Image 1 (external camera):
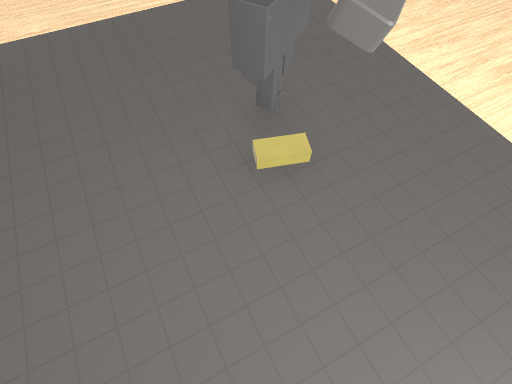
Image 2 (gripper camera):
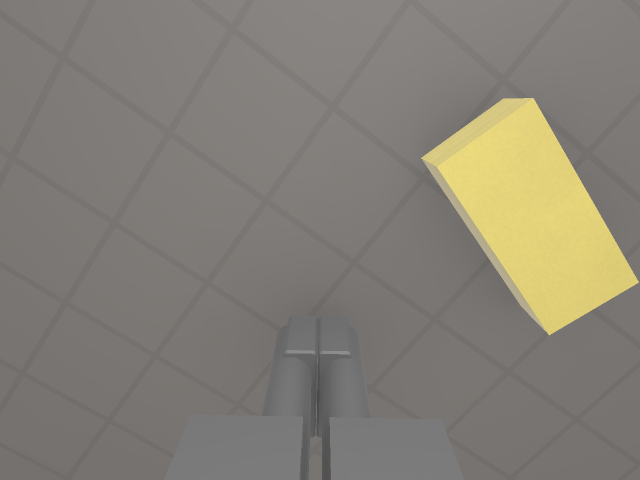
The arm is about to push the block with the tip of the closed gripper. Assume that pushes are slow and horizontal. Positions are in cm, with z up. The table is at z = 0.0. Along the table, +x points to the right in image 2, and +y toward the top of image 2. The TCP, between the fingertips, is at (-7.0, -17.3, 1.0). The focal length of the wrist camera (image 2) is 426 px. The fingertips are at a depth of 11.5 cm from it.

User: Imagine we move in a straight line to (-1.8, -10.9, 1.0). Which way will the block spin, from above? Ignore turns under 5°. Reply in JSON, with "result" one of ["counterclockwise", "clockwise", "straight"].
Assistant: {"result": "clockwise"}

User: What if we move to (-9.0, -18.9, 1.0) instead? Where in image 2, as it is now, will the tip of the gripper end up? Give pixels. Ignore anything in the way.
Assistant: (247, 405)

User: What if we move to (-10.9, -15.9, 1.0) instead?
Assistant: (166, 310)

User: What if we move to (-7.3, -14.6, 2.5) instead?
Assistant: (302, 287)
